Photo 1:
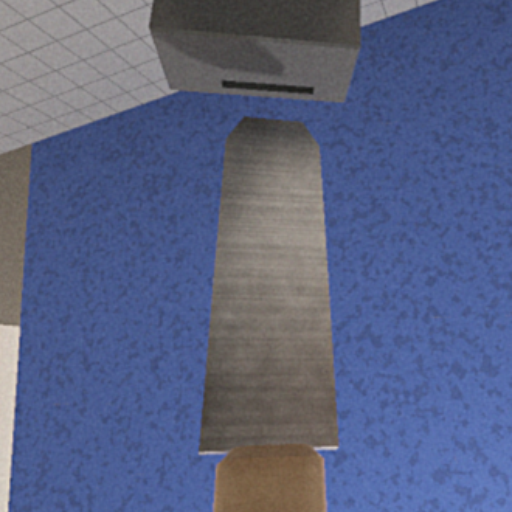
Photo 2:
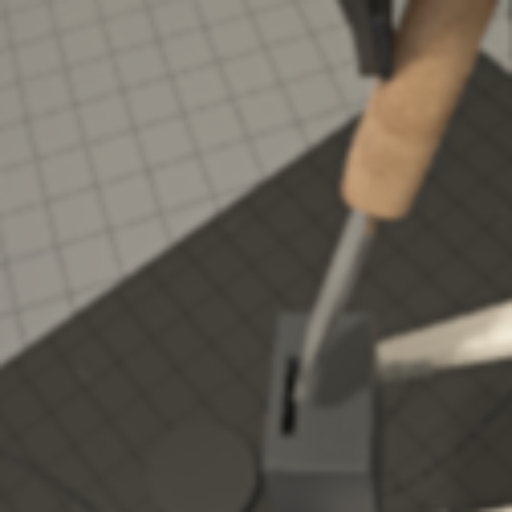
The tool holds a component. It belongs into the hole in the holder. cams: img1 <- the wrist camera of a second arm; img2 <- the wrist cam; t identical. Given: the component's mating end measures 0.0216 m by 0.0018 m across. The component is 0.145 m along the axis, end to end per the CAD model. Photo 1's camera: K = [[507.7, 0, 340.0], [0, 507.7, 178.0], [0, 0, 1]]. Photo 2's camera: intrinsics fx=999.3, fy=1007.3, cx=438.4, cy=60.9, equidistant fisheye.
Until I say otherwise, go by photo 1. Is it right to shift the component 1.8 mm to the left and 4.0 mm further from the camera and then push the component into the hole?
No. Tilt the component's back end 18 degrees further from the camera, pivoting on its tip. Turn it 5 degrees anticlockwise, as seen from its back end. Then make that move, and push it straight in.

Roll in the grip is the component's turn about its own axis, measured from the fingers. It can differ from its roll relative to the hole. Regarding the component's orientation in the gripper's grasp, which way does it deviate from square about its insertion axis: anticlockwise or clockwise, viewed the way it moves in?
Clockwise

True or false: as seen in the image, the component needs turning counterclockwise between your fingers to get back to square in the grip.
True
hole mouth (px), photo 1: (268, 87)
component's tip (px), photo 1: (273, 120)
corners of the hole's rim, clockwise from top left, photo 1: (220, 79), (314, 87), (313, 94), (221, 87)
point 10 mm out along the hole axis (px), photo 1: (265, 122)
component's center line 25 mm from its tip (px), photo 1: (272, 204)
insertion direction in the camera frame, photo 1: [0.01, -0.93, 0.36]
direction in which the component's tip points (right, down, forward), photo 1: [-0.07, -0.78, 0.62]
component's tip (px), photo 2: (300, 376)
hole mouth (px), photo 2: (290, 394)
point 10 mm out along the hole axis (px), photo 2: (285, 372)
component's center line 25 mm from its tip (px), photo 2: (322, 322)
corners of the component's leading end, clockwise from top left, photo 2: (303, 351), (307, 352), (297, 402), (294, 401)
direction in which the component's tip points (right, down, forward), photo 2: [-0.29, 0.71, 0.64]
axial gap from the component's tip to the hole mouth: 11.4 mm
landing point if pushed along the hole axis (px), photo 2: (306, 401)
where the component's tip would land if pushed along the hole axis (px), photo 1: (275, 79)

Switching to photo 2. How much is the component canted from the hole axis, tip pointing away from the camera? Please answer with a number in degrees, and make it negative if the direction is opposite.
7

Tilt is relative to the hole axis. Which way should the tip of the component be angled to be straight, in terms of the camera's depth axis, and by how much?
Toward the camera, 7°
